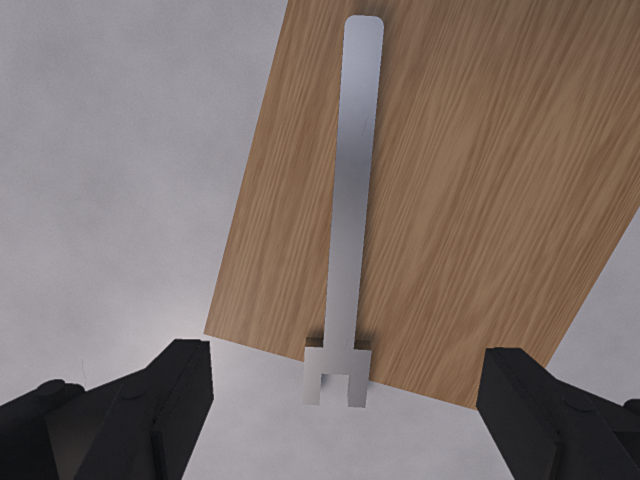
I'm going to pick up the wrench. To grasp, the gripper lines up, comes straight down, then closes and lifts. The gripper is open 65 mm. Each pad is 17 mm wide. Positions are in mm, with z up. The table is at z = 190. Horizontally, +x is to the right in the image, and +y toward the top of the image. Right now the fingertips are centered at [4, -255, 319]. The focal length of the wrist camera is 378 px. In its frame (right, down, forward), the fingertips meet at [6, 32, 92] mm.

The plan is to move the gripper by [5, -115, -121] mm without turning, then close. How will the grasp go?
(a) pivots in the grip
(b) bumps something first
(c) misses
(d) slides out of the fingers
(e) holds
a
